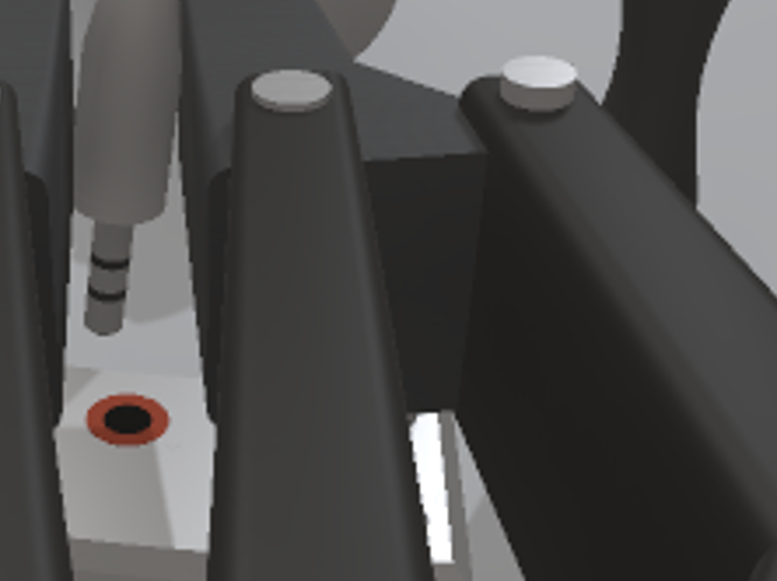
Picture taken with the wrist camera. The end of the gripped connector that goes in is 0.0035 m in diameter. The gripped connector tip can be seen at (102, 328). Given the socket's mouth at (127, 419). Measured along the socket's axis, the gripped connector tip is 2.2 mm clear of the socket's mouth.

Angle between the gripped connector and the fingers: 91 degrees
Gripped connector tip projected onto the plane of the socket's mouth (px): (102, 347)
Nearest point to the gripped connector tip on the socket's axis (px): (127, 400)
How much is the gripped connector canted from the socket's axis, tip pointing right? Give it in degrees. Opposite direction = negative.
-5
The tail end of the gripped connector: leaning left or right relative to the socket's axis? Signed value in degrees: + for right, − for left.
5
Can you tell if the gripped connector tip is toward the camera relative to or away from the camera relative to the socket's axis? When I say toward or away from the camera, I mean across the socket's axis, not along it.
Away
